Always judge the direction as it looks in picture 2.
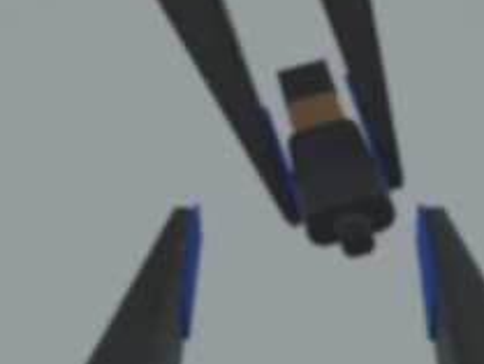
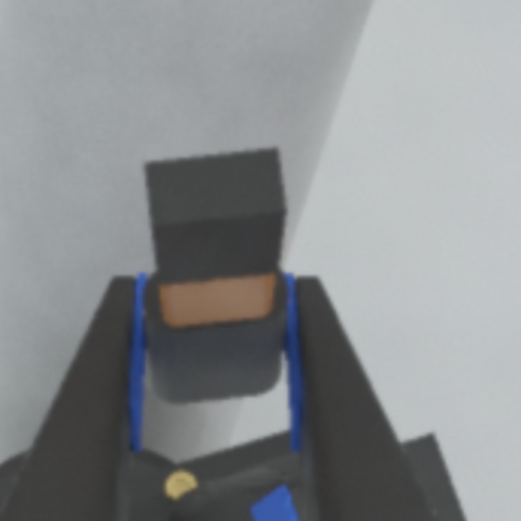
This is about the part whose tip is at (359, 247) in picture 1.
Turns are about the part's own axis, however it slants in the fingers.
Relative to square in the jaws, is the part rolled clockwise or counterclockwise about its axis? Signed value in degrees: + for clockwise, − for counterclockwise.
-6
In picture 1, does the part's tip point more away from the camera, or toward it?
toward
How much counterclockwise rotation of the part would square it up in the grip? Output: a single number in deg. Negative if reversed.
-6
